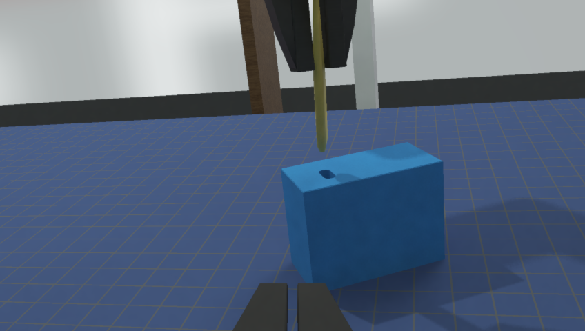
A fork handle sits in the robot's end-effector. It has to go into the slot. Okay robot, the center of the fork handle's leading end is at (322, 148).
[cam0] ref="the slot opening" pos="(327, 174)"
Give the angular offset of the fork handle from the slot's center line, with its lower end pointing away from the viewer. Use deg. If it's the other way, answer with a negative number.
14.1
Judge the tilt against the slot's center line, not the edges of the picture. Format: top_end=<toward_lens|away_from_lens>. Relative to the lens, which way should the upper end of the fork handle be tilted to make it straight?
top_end=away_from_lens
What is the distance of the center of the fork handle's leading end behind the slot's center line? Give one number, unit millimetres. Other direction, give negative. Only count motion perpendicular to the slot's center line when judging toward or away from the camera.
2.2
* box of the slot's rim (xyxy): [318, 169, 335, 178]
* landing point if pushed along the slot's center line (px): (324, 172)
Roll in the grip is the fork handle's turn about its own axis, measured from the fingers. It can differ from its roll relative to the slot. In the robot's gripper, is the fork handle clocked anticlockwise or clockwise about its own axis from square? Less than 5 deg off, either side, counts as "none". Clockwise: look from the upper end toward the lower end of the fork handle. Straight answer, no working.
clockwise
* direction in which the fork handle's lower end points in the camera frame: [0.07, 0.82, 0.56]
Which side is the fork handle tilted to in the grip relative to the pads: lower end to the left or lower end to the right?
right
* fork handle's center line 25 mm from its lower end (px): (320, 101)
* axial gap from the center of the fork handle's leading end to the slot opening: 12.0 mm
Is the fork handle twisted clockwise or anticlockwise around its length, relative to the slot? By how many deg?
28.3 deg clockwise
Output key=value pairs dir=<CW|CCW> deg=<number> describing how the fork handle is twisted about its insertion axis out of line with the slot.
dir=CW deg=28.3
